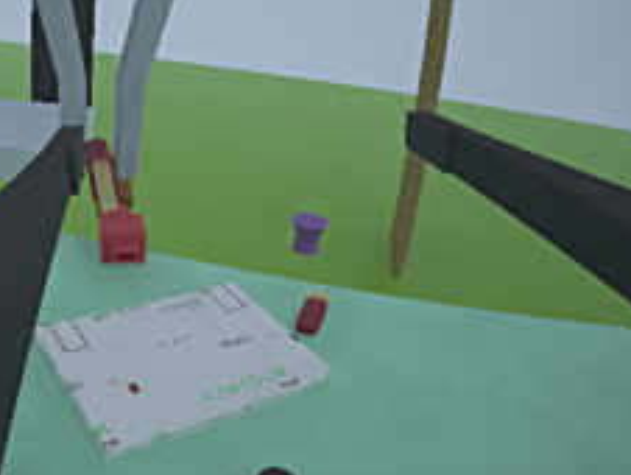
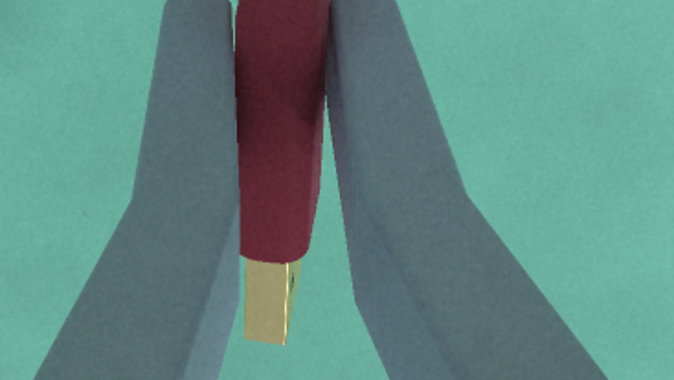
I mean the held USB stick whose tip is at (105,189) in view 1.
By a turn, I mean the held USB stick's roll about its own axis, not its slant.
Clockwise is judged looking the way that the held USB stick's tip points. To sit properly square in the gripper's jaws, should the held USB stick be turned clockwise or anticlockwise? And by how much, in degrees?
Anticlockwise, 11°
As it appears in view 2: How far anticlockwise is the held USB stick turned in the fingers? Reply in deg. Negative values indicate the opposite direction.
-11
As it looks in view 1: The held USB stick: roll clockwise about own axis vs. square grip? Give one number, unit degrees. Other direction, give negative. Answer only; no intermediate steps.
-11
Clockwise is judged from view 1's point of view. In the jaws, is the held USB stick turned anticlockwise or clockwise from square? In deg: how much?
Anticlockwise, 11°
